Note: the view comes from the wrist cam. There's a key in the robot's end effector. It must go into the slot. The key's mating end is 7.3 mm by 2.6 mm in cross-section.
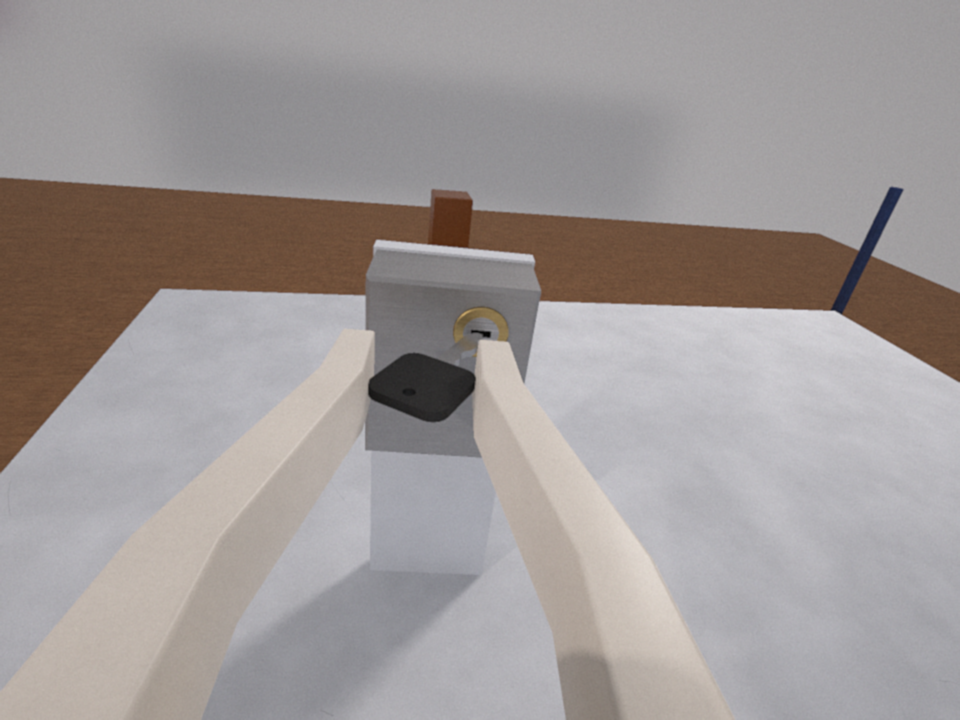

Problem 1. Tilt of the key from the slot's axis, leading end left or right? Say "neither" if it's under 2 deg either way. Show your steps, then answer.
Leading end at (479, 336)
50 mm back along its center line: (404, 401)
If it were straight, that would be at (485, 417)
The difference has a component of 80.6 px left
At about 3.46 px/mm, that's 80.6 / 3.46 = 23.3 mm
Its back end leans asin(23.3 / 50) = 28° that way, so its leading end points right
So: Right

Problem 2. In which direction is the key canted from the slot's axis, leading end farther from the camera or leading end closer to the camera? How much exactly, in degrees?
Farther, 5 deg
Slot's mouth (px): (480, 333)
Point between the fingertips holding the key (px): (425, 364)
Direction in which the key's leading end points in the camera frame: [0.44, -0.41, 0.80]
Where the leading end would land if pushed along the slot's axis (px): (479, 334)
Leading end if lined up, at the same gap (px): (481, 335)
